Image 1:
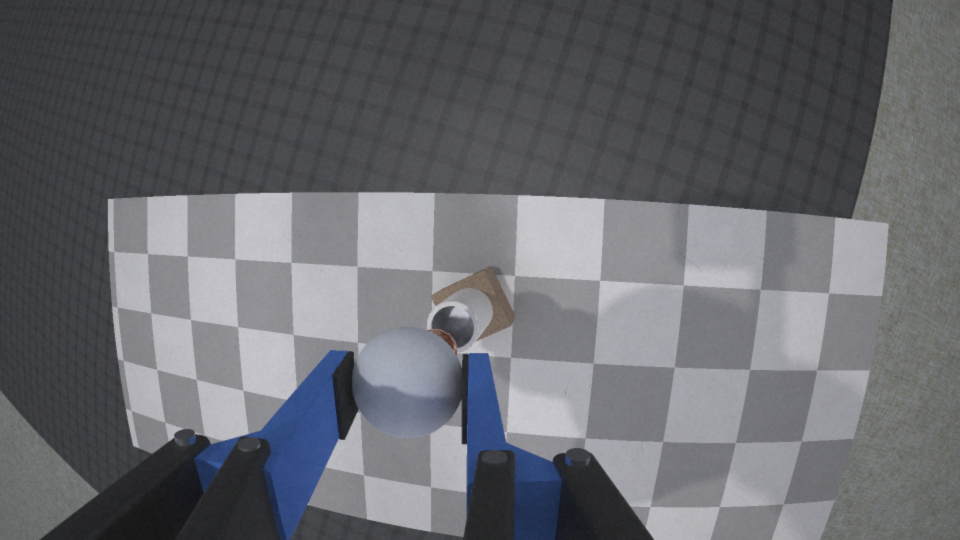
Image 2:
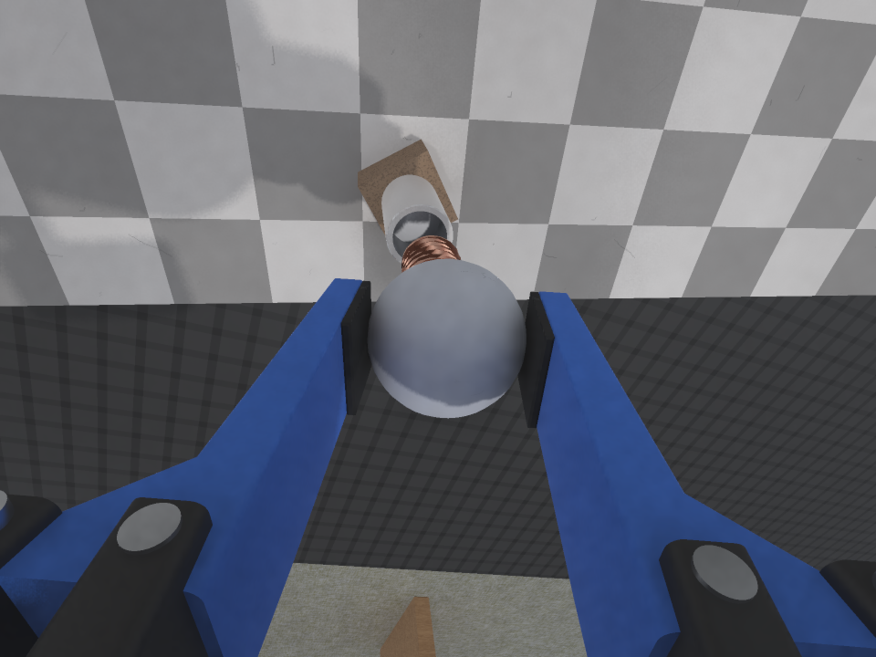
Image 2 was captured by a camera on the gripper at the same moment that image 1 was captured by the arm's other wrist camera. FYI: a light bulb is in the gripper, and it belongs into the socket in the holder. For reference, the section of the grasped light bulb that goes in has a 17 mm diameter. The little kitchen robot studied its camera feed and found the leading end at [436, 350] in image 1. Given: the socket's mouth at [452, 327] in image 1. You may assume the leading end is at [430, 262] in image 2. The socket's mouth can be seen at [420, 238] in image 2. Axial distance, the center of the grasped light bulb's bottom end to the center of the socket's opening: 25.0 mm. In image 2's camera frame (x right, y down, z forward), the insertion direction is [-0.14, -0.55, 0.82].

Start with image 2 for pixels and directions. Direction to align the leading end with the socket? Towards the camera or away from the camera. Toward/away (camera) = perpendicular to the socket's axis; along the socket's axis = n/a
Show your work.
Image 2: leading end at [430, 262], socket at [420, 238]
Image 1: leading end at [436, 350], socket at [452, 327]
Let g be the gap along the axis, d the offset away from image 2's camera, and s the offset to the right in image 2
s ≈ 0.9 mm
In image 2 it looks 7.2 mm out along the axis: 0.39 g + 0.92 d - 0.01 s = 7.2
In image 1 it looks 10.2 mm out along the axis: 0.33 g - 0.44 d + 0.84 s = 10.2
Solving: g = 25.0 mm, d = -2.7 mm
Answer: Away
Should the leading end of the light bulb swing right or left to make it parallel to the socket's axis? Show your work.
Leading end at [430, 262]
50 mm back along its center line: [454, 377]
If it were straight, that would be at [465, 374]
The difference has a component of 10.9 px left
At about 5.27 px/mm, that's 10.9 / 5.27 = 2.1 mm
Its tail end leans asin(2.1 / 50) = 2° that way, so its leading end points right
Answer: Left
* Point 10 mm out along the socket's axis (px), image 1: [446, 333]
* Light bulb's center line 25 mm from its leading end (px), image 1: [418, 370]
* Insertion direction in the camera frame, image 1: [0.19, -0.11, 0.98]
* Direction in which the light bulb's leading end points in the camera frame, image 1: [0.15, -0.10, 0.98]
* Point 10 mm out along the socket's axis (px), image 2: [423, 250]
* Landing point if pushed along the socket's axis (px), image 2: [420, 229]
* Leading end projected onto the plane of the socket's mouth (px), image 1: [452, 334]
